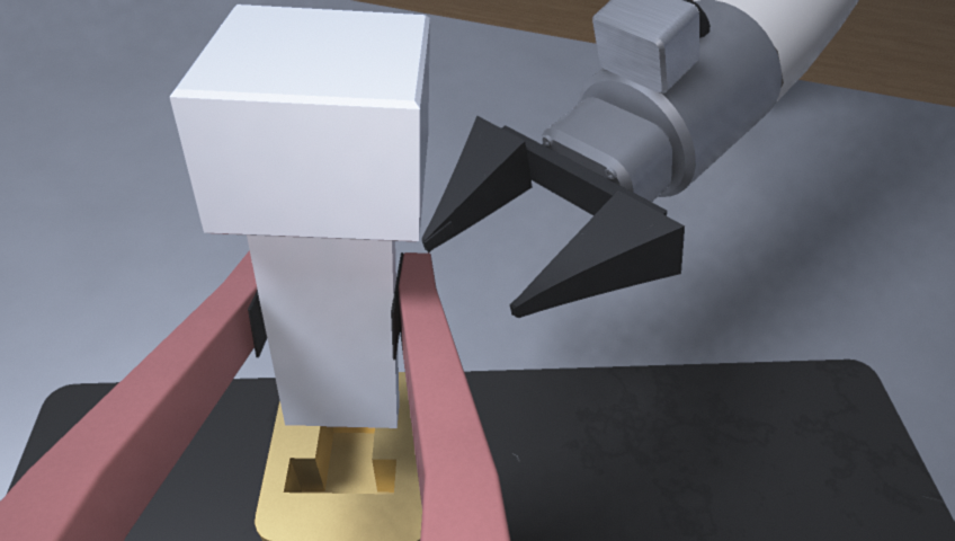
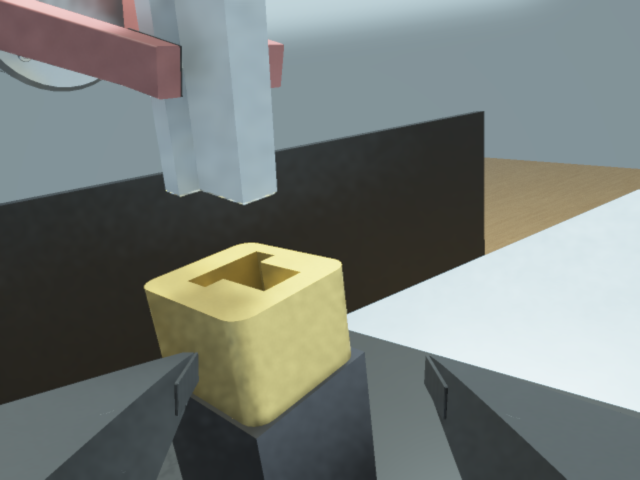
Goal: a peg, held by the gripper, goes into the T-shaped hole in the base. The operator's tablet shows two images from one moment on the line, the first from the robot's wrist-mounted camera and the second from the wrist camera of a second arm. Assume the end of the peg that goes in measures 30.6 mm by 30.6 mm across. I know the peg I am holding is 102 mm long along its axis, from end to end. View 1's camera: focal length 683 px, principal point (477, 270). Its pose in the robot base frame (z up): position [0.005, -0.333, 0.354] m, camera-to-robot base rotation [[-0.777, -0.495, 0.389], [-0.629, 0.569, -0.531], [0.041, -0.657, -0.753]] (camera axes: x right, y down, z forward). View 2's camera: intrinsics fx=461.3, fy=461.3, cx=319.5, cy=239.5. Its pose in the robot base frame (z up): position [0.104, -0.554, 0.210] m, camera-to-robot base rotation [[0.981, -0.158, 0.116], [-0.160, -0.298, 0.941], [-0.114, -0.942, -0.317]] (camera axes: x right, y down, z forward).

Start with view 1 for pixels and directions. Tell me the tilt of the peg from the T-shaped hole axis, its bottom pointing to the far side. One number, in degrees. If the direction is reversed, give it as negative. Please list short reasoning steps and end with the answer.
If it were straight, the peg would be seen about 32° from end-on
It's seen about 40° from end-on
Its upper end leans 40 - 32 = 8° to the far side, so its bottom points to the near side
Final answer: -8
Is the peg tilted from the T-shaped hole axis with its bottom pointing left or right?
Left
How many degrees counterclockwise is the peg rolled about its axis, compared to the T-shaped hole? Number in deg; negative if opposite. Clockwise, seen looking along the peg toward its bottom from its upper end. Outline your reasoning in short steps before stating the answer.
Across its bottom, its midline runs from (299, 384) to (398, 387)
Matched to the T-shaped hole, that would run from (299, 384) to (398, 387)
So it's rolled about 0°
Final answer: 0
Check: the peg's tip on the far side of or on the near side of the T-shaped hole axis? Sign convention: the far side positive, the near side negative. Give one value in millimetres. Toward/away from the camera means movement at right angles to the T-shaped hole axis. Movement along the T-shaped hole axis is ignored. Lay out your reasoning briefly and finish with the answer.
View 1: bottom at (348, 385), T-shaped hole at (345, 442)
View 2: bottom at (230, 190), T-shaped hole at (251, 272)
Let g be the gap along the axis, d the offset away from view 1's camera, and s the offset to the right in view 1
s ≈ 4.5 mm
In view 1 it looks 15.6 mm out along the axis: 0.47 g + 0.88 d - 0.02 s = 15.6
In view 2 it looks 29.0 mm out along the axis: 0.93 g - 0.21 d - 0.29 s = 29.0
Solving: g = 32.7 mm, d = 0.4 mm
Final answer: 0.4
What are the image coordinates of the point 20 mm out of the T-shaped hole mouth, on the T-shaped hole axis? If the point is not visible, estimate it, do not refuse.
(338, 412)
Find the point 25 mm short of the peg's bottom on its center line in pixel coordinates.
(342, 325)
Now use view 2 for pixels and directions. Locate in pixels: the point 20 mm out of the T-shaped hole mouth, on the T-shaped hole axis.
(242, 221)
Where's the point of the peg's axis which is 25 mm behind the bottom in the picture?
(222, 115)
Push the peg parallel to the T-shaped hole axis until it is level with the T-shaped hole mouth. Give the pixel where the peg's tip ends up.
(246, 277)
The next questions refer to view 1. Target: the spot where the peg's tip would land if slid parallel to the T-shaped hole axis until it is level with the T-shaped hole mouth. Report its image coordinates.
(358, 438)
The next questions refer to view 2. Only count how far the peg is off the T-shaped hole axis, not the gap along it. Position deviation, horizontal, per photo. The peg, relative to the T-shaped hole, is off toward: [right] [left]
Left
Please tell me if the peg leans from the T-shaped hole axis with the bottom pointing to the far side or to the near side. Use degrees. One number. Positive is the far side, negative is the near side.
7
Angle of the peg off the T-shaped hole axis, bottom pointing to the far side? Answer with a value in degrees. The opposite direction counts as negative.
7
